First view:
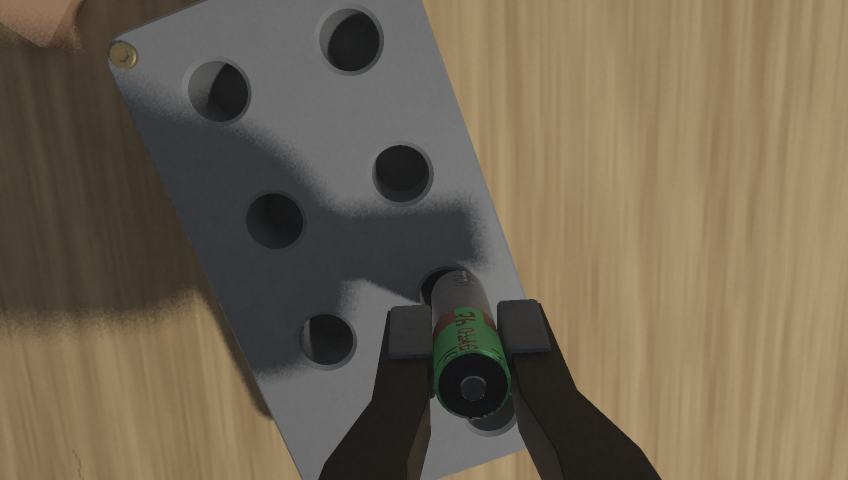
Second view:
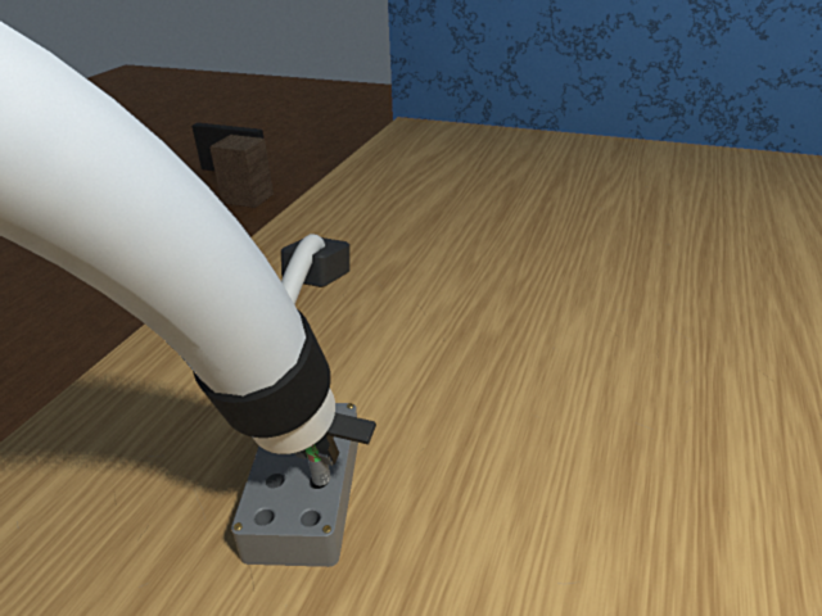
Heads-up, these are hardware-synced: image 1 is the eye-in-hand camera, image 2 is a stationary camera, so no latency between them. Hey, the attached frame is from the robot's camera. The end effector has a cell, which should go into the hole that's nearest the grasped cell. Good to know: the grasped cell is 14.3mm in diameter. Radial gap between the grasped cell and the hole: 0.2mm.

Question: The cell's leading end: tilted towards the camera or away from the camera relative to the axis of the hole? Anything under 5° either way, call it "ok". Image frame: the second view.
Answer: ok
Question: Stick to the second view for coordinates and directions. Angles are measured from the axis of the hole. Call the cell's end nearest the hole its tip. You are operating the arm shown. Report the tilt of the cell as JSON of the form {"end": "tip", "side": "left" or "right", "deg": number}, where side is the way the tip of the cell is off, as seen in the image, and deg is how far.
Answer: {"end": "tip", "side": "right", "deg": 2}
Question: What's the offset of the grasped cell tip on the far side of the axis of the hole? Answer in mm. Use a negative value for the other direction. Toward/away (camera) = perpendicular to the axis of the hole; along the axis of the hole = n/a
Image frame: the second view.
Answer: -1
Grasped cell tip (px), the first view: (458, 296)
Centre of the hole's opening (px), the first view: (447, 297)
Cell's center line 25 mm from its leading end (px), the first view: (464, 332)
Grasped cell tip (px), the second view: (321, 478)
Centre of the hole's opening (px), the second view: (318, 480)
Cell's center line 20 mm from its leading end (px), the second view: (317, 461)
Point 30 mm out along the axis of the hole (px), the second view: (313, 454)
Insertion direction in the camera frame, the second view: [0.03, 0.83, 0.56]
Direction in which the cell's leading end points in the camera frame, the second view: [0.07, 0.82, 0.57]
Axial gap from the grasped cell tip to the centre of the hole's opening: 2 mm
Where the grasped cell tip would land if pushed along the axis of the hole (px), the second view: (322, 480)
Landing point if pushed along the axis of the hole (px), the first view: (457, 293)
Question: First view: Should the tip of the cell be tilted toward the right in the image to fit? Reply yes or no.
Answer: no
